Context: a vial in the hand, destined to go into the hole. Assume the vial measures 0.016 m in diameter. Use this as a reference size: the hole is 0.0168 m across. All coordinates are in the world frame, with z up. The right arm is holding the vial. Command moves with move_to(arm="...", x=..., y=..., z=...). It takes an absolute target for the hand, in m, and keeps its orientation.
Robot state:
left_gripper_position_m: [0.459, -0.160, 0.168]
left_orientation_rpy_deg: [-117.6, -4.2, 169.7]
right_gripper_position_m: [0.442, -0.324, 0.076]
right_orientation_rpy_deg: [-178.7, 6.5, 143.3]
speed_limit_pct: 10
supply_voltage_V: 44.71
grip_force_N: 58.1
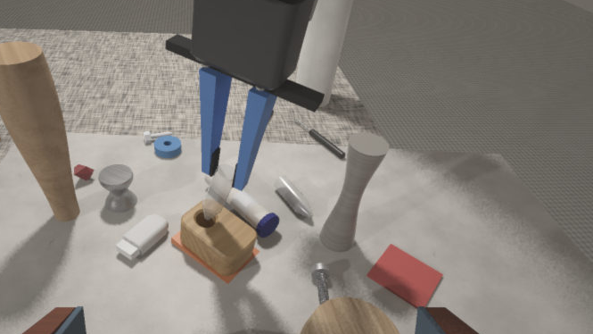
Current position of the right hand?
[0.442, -0.324, 0.076]

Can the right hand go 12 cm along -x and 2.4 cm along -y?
move_to(arm="right", x=0.322, y=-0.348, z=0.076)
